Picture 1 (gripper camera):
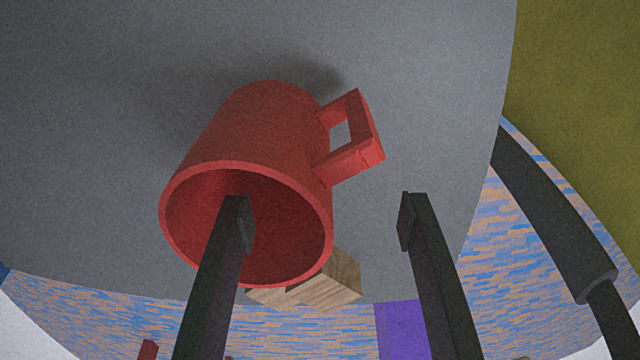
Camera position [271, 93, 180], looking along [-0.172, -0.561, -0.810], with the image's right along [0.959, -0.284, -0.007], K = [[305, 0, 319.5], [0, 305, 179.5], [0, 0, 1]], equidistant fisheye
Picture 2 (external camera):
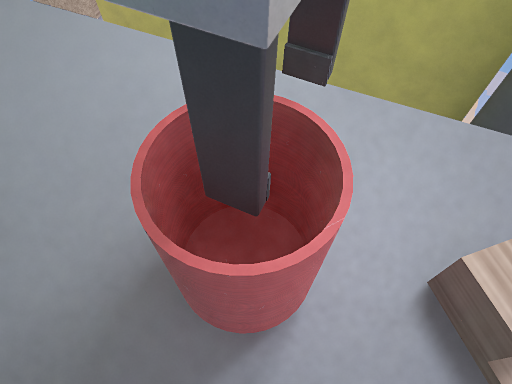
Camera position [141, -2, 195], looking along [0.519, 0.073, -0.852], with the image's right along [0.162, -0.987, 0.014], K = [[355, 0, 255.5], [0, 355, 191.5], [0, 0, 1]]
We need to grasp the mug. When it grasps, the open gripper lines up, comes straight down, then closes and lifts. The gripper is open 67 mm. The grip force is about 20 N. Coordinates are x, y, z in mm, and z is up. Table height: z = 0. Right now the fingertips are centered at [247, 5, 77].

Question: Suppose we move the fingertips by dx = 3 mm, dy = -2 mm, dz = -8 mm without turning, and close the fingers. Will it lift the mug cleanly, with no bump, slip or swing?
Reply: Yes
